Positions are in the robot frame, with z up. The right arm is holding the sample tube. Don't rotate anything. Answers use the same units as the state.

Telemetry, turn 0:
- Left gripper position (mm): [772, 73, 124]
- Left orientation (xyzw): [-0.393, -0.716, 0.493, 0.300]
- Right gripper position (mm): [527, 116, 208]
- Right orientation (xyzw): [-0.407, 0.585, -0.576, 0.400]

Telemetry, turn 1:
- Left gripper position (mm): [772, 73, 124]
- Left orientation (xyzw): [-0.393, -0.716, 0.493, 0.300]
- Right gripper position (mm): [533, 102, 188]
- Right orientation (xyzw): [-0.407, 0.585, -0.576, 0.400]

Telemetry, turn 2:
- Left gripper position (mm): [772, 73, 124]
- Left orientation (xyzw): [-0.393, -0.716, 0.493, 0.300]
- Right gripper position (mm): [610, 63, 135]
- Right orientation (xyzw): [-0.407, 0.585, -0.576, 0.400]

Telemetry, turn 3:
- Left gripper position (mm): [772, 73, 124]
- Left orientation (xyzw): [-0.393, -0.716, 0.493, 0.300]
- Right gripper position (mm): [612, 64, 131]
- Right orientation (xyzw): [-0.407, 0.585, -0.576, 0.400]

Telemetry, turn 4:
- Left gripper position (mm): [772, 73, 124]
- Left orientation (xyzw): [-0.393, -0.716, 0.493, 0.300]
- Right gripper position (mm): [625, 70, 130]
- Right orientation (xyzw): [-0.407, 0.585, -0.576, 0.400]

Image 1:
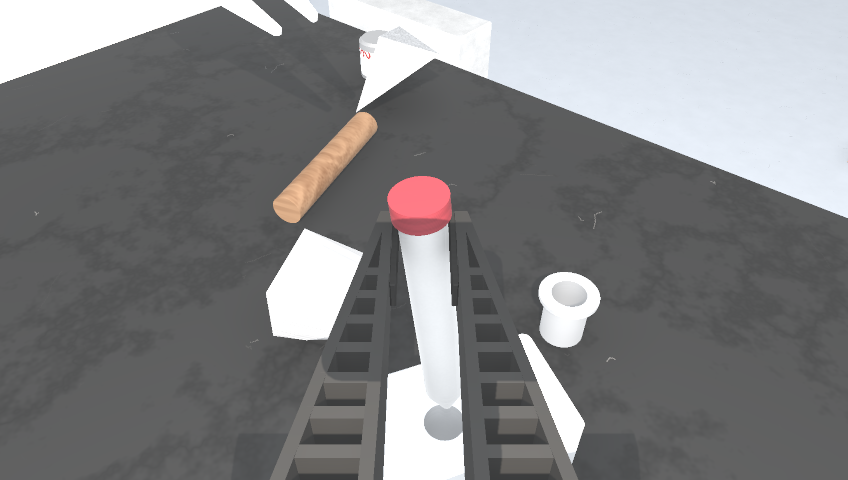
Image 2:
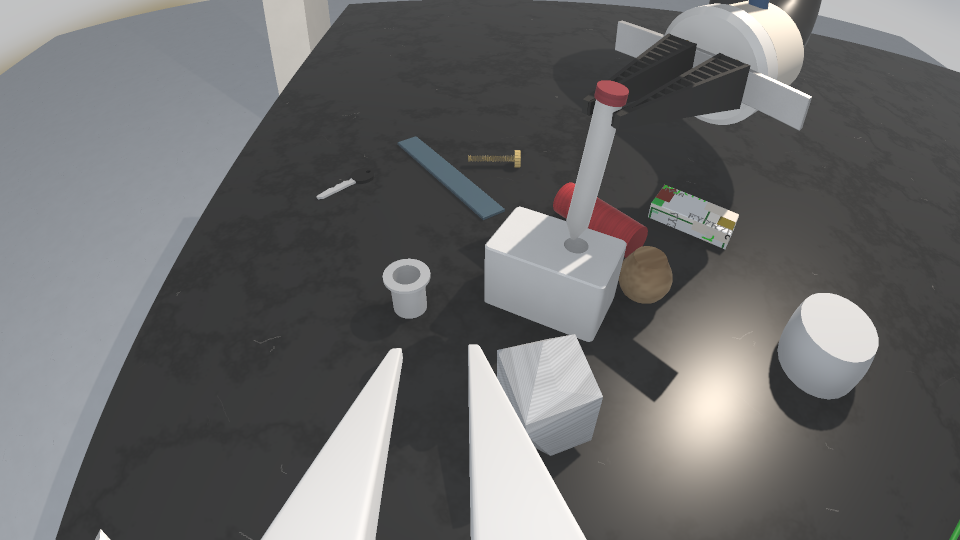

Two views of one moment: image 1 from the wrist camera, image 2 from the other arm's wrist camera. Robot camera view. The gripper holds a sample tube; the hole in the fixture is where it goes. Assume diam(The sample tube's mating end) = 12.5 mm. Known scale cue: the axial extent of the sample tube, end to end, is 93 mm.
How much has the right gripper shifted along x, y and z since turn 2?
[15, 7, -5]
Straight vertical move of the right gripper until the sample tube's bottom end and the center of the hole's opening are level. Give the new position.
[625, 70, 124]
